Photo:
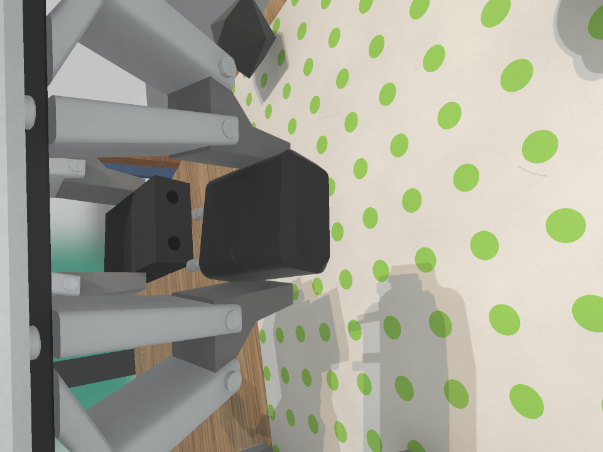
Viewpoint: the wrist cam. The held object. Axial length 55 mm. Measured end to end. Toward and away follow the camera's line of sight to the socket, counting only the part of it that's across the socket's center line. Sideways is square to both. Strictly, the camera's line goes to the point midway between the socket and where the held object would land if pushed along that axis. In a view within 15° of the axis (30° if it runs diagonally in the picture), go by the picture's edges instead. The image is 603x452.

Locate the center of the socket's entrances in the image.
(174,219)
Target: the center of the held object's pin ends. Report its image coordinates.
(193,240)
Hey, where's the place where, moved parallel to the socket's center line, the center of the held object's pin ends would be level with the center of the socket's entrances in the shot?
(178,247)
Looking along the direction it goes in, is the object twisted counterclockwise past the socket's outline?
No.
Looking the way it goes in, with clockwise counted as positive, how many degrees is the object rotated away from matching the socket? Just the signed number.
+5
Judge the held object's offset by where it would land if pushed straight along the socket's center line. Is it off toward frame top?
No
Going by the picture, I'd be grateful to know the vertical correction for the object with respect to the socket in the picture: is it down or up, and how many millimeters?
Up, 10.1 mm
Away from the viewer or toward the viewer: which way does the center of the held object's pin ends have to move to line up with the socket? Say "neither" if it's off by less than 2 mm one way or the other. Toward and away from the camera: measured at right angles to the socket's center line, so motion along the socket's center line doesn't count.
away
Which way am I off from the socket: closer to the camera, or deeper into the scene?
Closer to the camera.
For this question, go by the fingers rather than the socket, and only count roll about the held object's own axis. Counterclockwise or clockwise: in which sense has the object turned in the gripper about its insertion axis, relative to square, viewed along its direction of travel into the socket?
Clockwise
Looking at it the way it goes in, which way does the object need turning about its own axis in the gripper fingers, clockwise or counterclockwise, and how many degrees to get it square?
14° counterclockwise
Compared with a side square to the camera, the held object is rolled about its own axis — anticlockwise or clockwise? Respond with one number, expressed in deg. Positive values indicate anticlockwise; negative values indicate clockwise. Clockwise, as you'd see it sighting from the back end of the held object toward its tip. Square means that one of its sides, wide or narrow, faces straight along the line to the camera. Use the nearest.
-24
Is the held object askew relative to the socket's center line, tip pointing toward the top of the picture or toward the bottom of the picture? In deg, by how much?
up, 7°
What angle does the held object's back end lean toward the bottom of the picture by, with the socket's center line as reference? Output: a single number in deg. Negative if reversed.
7
